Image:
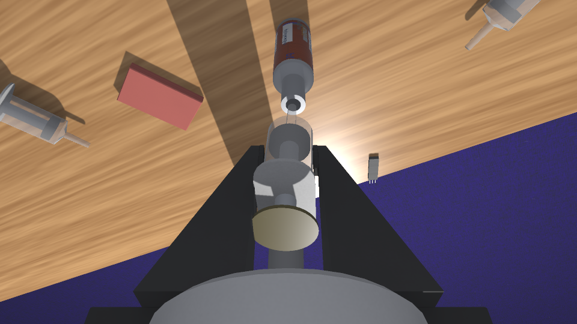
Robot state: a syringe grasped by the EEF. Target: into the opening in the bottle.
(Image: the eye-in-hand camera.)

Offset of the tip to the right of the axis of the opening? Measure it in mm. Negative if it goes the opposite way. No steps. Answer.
-1
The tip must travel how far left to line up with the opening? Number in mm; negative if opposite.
-1
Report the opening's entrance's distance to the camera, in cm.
20.9 cm
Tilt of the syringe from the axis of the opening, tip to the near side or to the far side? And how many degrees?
1.2° to the far side
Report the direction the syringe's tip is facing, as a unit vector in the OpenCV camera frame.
[0.05, -0.67, 0.74]
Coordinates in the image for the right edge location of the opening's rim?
(300, 105)
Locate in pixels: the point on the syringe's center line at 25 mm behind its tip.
(290, 136)
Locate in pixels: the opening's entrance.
(293, 105)
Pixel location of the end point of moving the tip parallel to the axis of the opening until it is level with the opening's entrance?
(292, 105)
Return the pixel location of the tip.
(292, 107)
